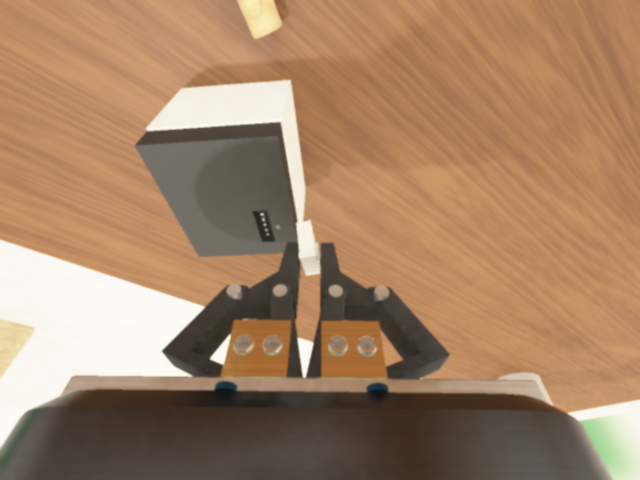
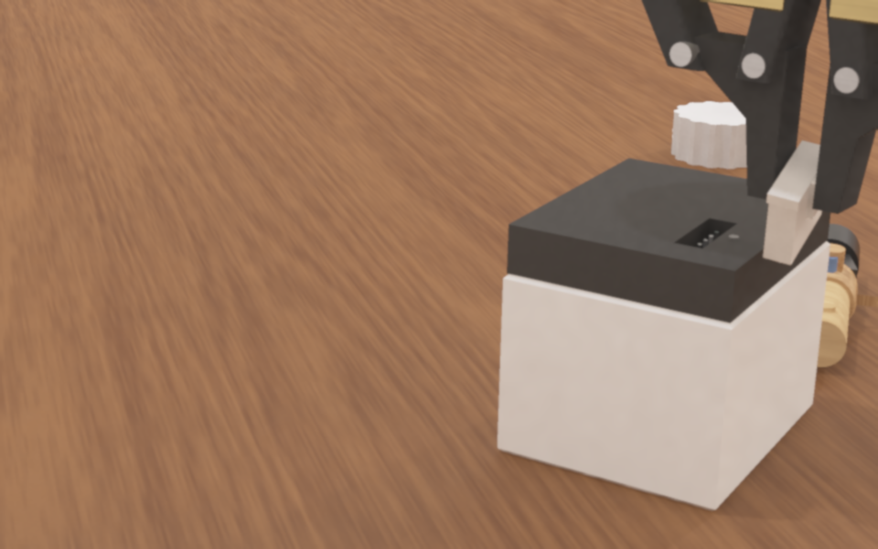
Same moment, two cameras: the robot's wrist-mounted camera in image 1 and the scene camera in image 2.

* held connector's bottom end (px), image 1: (306, 231)
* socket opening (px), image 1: (264, 227)
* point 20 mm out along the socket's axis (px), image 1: (257, 263)
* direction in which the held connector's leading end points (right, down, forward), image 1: [-0.13, -0.89, 0.44]
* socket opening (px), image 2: (706, 232)
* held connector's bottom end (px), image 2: (792, 236)
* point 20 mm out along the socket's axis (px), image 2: (714, 136)
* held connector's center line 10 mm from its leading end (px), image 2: (797, 194)
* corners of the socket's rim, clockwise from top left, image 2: (673, 242), (709, 218), (737, 223), (702, 248)
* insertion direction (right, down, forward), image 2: [-0.02, 0.94, 0.35]
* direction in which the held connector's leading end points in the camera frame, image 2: [0.04, 0.78, 0.62]
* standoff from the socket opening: 3.0 mm
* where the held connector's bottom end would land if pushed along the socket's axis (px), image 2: (790, 251)
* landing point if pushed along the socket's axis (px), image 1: (306, 226)
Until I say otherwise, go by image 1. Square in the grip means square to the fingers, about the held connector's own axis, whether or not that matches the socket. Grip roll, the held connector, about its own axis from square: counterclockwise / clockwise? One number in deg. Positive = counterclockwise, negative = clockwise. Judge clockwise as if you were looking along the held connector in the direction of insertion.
5
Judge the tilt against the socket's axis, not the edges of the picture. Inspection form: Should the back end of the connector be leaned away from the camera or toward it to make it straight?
The back end should be leaned 15° toward the camera.
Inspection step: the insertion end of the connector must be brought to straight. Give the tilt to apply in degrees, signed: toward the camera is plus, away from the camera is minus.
-15°
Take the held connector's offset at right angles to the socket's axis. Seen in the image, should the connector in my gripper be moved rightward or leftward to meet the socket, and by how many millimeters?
Leftward, 17.7 mm
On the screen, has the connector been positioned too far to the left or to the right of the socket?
It has been positioned too far to the right.
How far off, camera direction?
3.5 mm too close to the camera.
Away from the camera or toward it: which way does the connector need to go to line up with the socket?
away
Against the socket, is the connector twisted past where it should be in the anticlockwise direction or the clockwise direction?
anticlockwise
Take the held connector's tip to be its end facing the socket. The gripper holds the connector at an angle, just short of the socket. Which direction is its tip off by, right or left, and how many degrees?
Left, 10 degrees
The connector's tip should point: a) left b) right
b
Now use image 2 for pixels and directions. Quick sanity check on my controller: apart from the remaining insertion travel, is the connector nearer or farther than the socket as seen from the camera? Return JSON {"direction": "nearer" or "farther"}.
{"direction": "nearer"}
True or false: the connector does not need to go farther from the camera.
False
